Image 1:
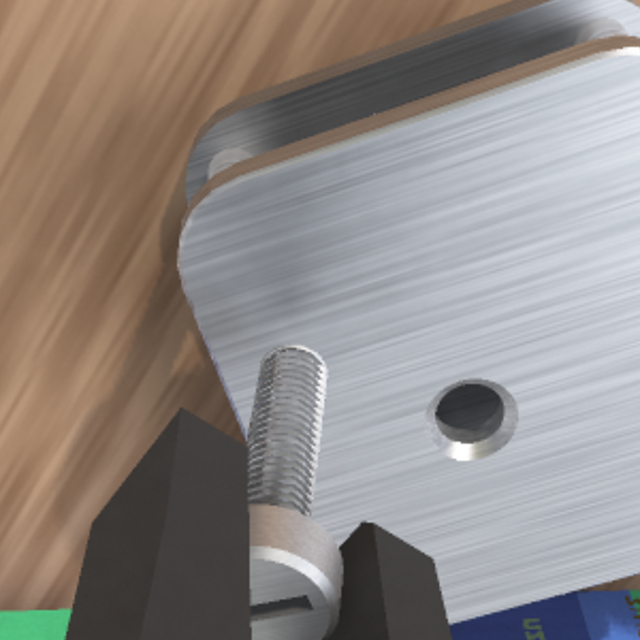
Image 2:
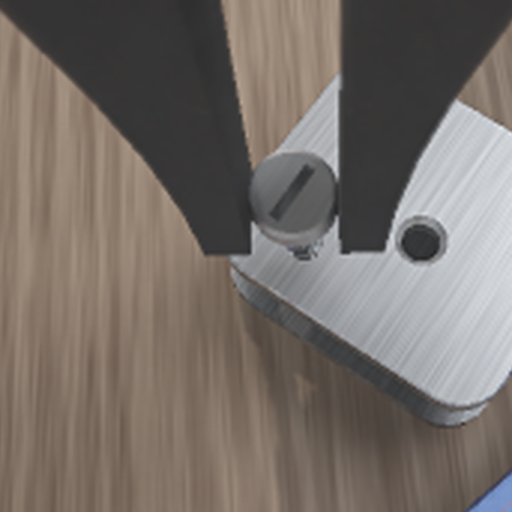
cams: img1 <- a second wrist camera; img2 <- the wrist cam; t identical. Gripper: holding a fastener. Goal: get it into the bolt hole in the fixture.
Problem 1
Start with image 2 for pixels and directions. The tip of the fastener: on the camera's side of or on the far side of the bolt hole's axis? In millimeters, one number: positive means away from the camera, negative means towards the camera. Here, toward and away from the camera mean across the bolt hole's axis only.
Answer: -4.8

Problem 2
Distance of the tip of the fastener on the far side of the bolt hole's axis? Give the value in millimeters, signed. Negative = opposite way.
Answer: -4.8

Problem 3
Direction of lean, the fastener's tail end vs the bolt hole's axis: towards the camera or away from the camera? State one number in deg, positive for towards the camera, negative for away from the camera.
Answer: 8.8

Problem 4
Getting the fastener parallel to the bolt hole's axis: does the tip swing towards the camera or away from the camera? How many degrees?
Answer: towards, 8.8°
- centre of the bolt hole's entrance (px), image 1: (471, 420)
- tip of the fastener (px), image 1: (294, 371)
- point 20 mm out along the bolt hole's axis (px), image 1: (501, 544)
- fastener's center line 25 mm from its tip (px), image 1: (264, 568)
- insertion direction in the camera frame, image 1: [0.00, -0.58, 0.81]
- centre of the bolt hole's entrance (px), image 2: (421, 240)
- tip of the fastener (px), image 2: (304, 242)
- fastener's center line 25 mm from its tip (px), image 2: (294, 201)
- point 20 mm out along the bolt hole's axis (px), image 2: (434, 190)
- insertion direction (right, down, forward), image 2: [-0.05, 0.39, 0.92]
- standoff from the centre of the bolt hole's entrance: 6.7 mm
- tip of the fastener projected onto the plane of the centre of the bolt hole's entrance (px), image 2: (305, 256)
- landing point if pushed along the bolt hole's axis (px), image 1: (292, 335)
